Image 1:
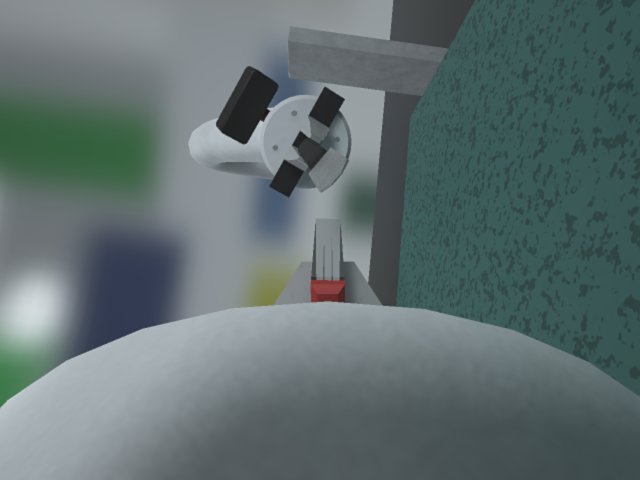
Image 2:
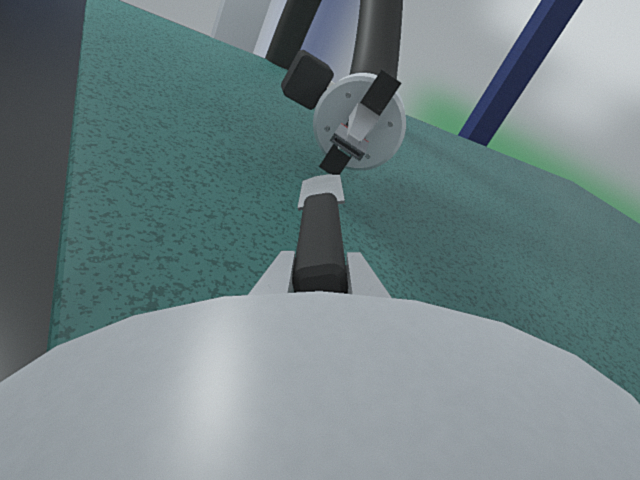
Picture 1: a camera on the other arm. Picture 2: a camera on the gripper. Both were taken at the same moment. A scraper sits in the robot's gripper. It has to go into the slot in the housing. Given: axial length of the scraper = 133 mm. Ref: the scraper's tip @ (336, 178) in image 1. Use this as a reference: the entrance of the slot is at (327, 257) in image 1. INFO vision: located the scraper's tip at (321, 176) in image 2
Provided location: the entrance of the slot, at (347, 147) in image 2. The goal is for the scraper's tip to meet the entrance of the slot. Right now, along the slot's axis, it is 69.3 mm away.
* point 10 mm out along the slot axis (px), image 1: (327, 244)
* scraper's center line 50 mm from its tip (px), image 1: (322, 163)
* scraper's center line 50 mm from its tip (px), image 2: (321, 200)
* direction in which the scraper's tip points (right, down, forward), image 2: [-0.01, -0.35, 0.94]
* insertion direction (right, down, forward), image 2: [0.15, -0.41, 0.90]
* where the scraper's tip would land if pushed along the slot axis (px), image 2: (337, 147)
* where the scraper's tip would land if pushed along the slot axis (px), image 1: (341, 241)
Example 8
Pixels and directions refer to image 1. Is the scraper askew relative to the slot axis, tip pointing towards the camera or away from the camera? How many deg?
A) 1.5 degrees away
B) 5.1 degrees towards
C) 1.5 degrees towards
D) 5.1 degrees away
B
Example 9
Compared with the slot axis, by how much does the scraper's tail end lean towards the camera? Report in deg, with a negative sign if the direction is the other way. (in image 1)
-5.1
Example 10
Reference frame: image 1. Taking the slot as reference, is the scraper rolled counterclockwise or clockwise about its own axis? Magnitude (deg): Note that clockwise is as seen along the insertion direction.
counterclockwise, 41.6 degrees
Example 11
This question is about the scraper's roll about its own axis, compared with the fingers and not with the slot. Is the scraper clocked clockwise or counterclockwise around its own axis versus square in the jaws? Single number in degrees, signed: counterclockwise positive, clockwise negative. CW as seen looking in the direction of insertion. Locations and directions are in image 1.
10.5
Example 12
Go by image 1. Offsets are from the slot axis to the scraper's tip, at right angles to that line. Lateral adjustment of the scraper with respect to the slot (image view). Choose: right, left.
Left
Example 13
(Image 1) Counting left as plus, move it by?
4.2 mm
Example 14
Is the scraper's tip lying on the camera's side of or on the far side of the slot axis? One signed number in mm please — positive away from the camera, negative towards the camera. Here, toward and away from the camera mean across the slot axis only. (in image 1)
-5.3
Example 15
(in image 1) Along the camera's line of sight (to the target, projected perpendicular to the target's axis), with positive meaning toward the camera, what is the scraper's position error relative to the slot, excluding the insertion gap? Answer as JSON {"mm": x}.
{"mm": 5.3}
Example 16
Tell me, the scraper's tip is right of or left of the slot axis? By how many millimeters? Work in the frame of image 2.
left, 6.7 mm
